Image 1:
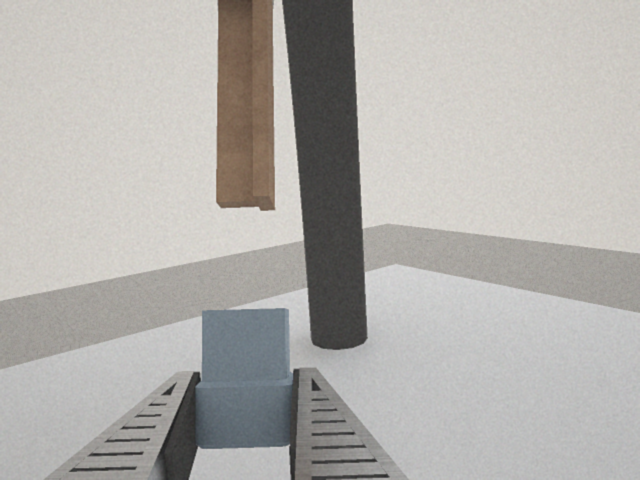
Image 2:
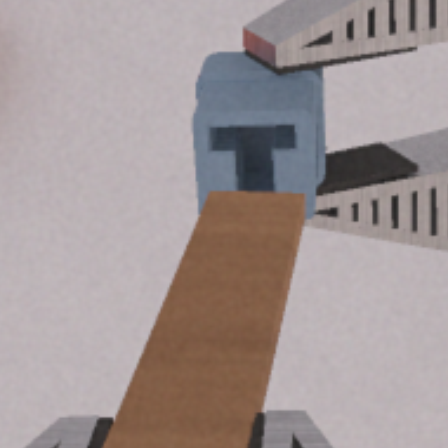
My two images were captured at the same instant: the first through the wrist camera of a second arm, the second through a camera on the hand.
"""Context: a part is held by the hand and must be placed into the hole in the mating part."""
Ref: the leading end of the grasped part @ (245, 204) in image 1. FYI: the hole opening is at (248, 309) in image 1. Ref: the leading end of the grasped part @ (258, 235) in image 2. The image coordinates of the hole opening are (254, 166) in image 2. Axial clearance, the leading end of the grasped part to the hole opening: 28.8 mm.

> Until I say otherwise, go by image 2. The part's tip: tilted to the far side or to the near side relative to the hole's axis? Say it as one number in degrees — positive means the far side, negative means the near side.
-1
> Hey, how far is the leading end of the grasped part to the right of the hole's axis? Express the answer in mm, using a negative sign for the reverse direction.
3
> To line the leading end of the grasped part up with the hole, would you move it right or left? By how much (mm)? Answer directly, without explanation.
left, 3 mm
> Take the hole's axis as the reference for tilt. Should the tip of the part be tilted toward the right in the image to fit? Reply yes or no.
no
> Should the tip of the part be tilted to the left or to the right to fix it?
The tip should be tilted to the left.
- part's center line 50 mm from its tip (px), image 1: (245, 40)
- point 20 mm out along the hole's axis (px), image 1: (247, 237)
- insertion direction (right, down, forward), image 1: [0.03, 0.99, -0.15]
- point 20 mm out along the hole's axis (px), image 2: (245, 212)
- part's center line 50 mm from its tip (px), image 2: (205, 411)
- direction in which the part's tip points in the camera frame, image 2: [0.07, -0.34, 0.94]
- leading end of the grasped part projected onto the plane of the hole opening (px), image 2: (268, 167)
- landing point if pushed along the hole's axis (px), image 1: (246, 309)
